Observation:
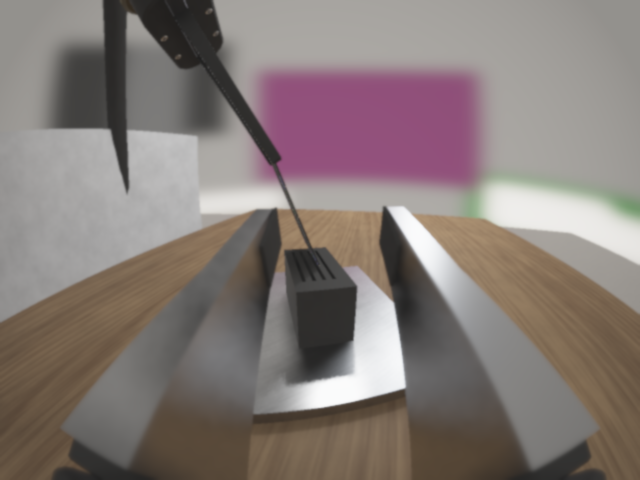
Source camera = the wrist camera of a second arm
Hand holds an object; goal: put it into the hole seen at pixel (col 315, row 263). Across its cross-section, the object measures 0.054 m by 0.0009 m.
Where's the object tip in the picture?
[311, 252]
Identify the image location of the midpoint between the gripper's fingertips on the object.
[275, 163]
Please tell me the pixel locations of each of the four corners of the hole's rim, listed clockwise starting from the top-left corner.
[306, 251], [309, 250], [326, 279], [322, 280]
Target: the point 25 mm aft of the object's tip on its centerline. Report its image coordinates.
[298, 221]
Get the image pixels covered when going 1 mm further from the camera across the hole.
0.5
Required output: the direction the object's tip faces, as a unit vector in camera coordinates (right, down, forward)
[0.36, 0.87, 0.33]
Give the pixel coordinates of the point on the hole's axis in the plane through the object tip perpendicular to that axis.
[315, 260]
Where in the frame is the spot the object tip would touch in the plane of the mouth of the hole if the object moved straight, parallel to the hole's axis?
[311, 255]
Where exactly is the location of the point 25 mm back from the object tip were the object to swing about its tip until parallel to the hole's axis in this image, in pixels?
[311, 218]
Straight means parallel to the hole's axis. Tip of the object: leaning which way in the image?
Right
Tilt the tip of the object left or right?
Left
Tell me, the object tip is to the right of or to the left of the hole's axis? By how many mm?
2 mm left
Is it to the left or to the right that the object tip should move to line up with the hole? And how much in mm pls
2 mm right
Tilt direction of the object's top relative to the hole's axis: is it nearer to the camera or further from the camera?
nearer
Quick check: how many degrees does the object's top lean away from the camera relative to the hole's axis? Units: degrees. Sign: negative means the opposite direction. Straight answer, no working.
-4.6
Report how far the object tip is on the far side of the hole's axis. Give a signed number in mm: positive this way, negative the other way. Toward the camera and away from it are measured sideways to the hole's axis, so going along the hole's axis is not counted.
17
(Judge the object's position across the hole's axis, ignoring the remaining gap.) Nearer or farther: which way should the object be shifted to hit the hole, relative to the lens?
Nearer
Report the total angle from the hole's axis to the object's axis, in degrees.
21.6
